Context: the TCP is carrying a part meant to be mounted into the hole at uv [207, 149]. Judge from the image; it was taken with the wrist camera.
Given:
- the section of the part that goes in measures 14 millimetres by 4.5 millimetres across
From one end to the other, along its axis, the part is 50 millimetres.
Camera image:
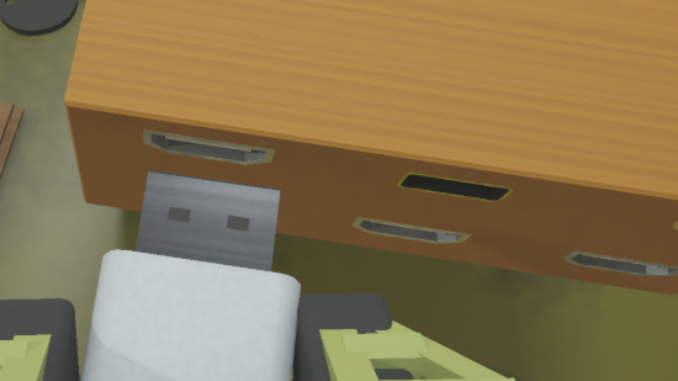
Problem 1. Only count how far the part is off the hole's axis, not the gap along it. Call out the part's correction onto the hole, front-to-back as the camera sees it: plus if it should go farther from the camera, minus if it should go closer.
+16.2 mm

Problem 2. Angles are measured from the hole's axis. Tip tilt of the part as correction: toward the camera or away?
As correction, the tip should be tilted 4° away from the camera.

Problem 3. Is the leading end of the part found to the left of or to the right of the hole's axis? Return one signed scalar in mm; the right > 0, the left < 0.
1.4

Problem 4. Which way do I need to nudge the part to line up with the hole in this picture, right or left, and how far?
Left, 1.4 mm

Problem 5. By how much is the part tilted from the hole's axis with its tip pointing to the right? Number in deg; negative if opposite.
0

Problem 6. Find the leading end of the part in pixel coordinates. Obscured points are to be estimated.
(214, 184)

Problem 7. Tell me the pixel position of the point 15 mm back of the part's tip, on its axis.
(193, 327)

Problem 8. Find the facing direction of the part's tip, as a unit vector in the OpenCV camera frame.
[0.15, -0.92, 0.36]

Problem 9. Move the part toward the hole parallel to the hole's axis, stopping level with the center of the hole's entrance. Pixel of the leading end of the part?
(225, 101)
